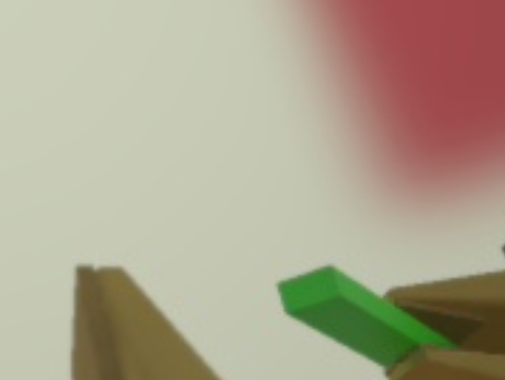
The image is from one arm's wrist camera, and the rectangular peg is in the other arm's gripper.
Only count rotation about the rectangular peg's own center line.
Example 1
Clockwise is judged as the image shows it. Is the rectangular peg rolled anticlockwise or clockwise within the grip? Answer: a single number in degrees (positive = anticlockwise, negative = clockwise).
-9
